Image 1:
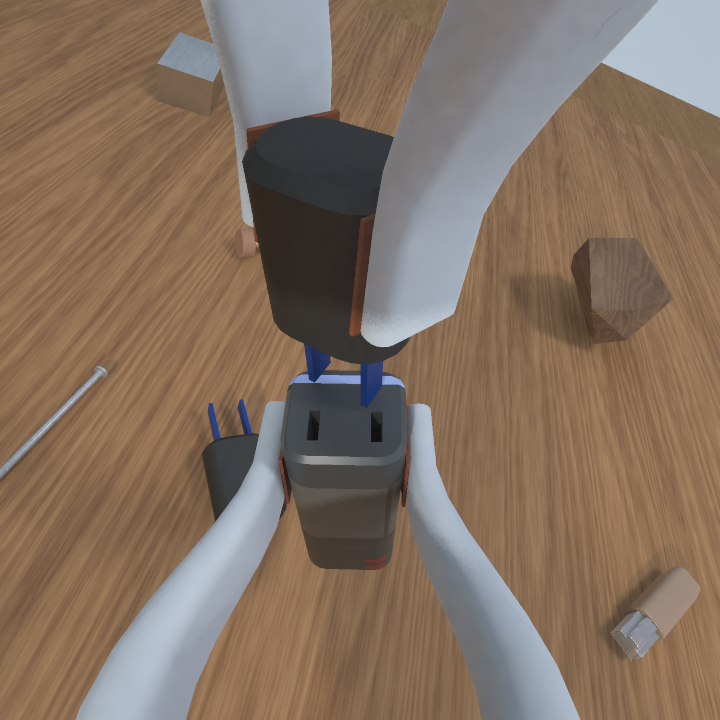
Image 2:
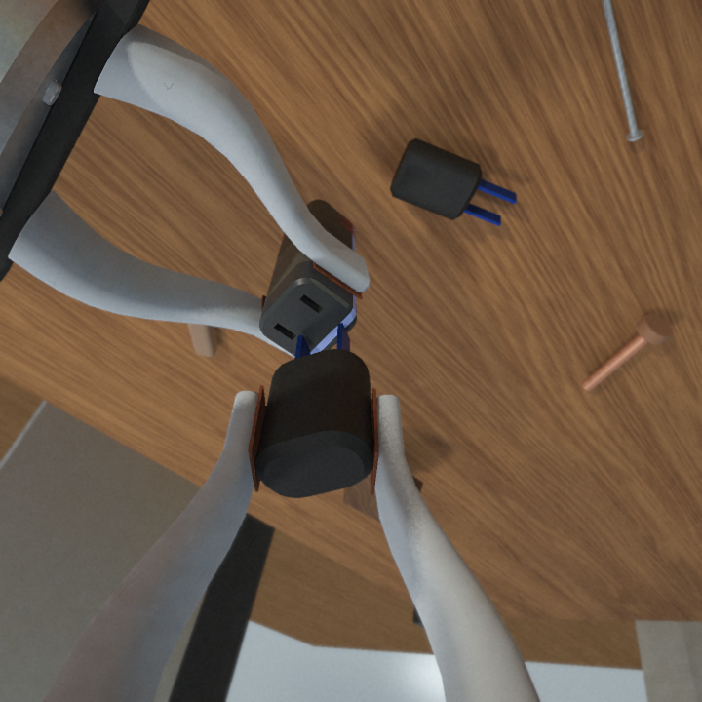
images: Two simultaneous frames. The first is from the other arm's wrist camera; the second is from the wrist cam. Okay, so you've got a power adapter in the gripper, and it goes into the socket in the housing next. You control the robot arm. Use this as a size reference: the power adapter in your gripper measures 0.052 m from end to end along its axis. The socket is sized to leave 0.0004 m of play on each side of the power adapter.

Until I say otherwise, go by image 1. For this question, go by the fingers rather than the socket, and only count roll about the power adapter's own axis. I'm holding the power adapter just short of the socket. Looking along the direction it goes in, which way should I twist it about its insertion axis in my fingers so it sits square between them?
Clockwise
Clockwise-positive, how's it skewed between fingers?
-21.9°
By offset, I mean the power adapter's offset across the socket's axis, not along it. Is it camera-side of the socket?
No.
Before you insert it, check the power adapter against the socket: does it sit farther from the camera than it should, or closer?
Farther
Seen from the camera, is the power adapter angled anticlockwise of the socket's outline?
No
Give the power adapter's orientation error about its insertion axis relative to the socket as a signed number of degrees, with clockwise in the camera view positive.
29.0°
